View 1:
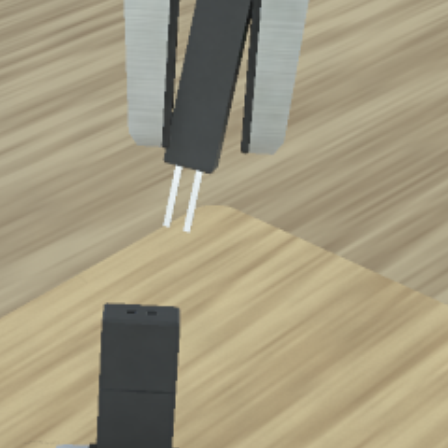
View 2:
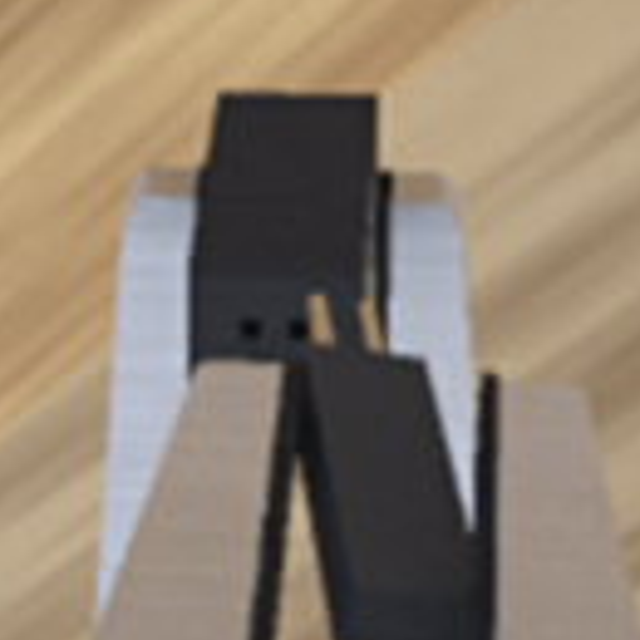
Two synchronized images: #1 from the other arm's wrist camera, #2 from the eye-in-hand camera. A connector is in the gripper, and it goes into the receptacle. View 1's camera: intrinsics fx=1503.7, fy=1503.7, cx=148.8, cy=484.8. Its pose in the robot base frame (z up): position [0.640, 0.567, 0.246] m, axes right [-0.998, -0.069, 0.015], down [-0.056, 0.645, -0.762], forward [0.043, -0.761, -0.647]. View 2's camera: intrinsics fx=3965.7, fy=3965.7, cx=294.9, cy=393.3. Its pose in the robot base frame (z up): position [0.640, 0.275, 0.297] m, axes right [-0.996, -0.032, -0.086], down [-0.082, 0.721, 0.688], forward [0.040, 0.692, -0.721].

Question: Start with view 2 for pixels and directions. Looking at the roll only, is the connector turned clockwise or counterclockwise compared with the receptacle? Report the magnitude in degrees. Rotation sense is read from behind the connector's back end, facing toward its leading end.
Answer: Clockwise, 12°
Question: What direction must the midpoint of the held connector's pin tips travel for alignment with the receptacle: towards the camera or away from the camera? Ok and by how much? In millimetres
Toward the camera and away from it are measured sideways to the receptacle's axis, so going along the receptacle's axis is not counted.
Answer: Away, 6.3 mm
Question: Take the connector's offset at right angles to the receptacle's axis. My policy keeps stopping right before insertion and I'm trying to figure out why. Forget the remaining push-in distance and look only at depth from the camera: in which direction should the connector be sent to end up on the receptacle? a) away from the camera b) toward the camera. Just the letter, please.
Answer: a
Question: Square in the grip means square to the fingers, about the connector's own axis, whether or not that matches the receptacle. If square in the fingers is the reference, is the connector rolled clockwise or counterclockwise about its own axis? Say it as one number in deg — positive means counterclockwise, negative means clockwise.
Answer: -9
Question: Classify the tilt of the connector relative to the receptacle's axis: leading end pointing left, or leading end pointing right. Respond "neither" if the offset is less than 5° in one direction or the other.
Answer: Left
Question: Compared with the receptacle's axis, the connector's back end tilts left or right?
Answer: Right
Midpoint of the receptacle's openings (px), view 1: (141, 312)
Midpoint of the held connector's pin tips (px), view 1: (176, 228)
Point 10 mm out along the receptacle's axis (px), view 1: (146, 230)
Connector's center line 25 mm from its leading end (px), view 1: (221, 18)
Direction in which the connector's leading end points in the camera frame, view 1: [-0.20, 0.89, 0.41]
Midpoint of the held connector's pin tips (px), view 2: (339, 305)
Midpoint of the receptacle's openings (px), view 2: (275, 330)
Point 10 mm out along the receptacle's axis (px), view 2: (263, 419)
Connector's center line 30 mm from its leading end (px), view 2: (410, 619)
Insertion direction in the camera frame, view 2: [0.05, -0.46, 0.89]
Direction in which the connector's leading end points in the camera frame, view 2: [-0.09, -0.47, 0.88]
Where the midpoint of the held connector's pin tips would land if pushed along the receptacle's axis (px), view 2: (346, 229)
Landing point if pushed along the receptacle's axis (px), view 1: (172, 299)
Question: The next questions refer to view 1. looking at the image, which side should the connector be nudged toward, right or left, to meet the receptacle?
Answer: left
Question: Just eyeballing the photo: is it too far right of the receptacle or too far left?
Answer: It's too far right.
